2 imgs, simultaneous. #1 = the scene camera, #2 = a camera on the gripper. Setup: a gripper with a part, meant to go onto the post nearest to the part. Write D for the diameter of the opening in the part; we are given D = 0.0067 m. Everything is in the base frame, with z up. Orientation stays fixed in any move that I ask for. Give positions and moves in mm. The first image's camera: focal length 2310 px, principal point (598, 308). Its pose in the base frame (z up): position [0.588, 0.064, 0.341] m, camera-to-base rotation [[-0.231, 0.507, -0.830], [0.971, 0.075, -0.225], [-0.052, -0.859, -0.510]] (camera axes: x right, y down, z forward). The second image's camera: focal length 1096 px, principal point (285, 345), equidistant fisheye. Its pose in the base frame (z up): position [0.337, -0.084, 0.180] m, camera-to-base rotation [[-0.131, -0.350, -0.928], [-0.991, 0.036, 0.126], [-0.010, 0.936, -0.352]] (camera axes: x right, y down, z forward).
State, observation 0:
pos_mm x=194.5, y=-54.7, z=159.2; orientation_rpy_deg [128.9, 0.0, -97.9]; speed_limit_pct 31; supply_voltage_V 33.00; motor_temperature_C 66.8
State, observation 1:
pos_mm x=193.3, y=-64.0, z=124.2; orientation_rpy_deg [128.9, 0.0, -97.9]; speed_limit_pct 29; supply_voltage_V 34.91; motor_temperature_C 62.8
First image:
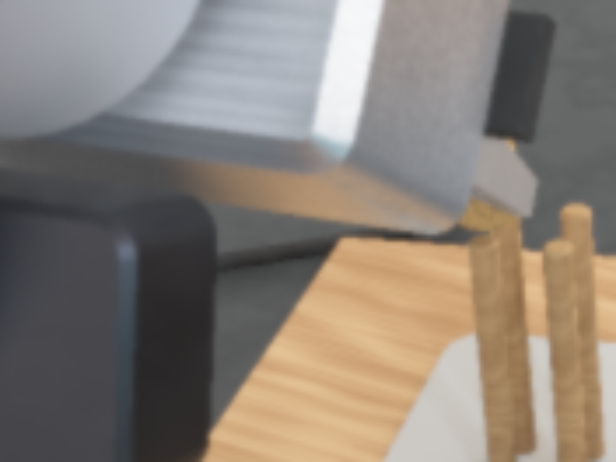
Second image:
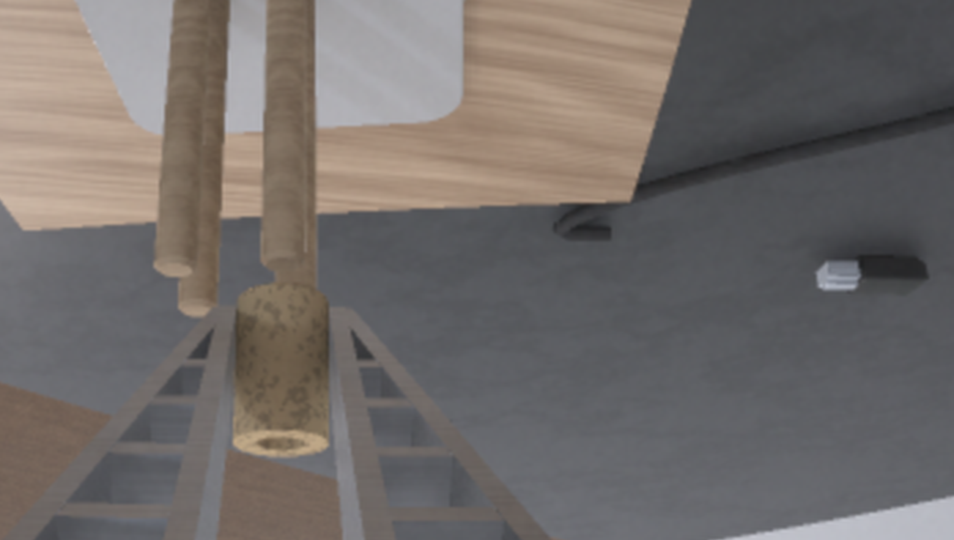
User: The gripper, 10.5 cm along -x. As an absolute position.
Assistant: x=88.3, y=-64.0, z=124.2
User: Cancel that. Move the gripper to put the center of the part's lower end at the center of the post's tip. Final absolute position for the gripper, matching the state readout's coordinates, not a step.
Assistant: x=196.4, y=-64.4, z=120.1
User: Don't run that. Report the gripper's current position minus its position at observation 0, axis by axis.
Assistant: x=-1.2, y=-9.3, z=-35.0
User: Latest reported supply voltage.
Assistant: 34.91 V
